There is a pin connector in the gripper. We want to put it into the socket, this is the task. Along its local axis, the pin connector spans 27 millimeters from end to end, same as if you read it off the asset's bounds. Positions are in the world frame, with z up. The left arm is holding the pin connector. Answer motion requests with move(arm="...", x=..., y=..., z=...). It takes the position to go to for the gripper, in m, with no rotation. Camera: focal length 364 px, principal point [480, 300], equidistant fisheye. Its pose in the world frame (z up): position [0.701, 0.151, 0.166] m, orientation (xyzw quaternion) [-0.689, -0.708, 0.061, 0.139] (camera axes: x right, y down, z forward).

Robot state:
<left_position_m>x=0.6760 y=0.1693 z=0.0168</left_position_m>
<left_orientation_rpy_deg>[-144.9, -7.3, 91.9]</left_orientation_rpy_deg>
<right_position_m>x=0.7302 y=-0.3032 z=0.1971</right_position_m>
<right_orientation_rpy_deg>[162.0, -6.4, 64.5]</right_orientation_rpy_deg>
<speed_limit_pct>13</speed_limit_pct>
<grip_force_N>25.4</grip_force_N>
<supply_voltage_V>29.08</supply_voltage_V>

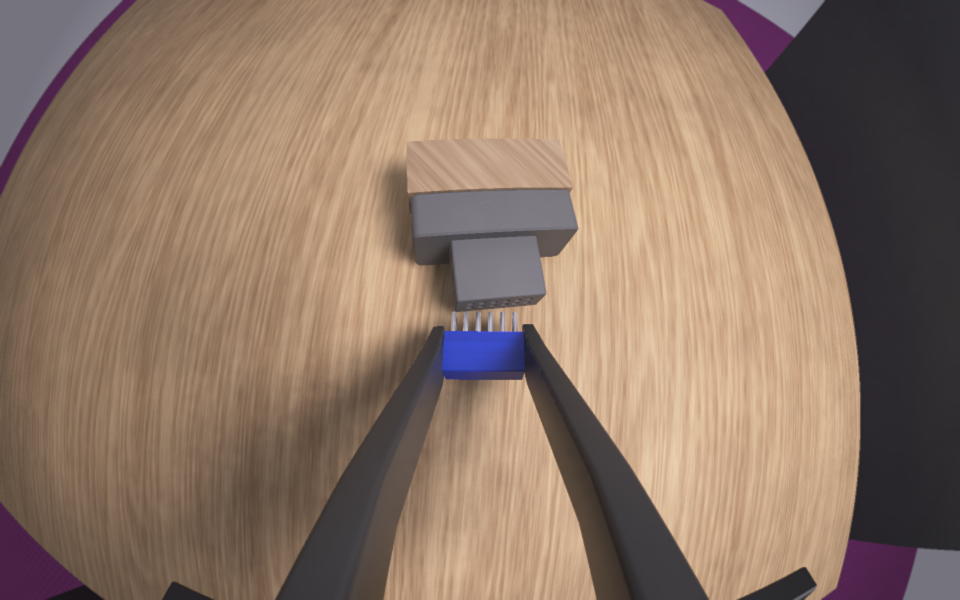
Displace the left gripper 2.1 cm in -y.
move(arm="left", x=0.6760, y=0.1483, z=0.0168)
